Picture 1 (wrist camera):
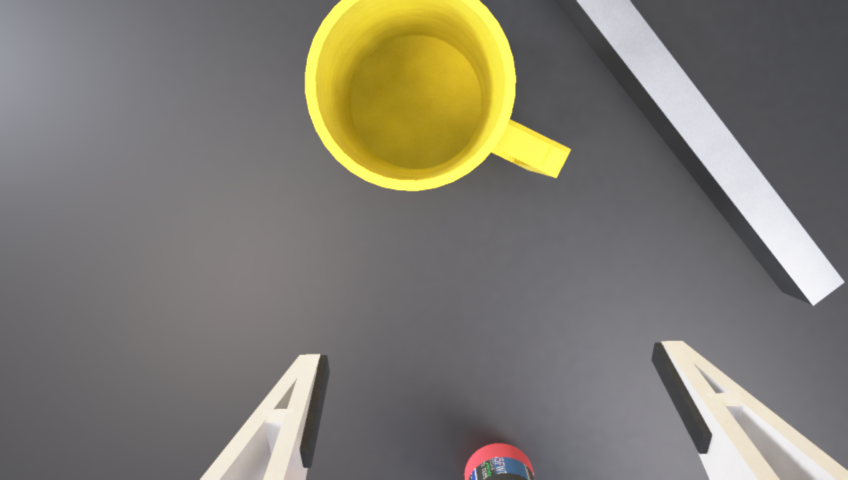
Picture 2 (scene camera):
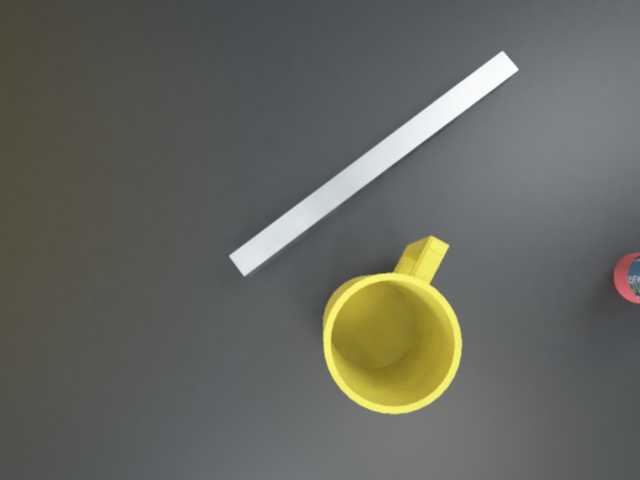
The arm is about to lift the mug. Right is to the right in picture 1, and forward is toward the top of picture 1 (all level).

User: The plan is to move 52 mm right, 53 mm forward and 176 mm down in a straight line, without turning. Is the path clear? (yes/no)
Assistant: no
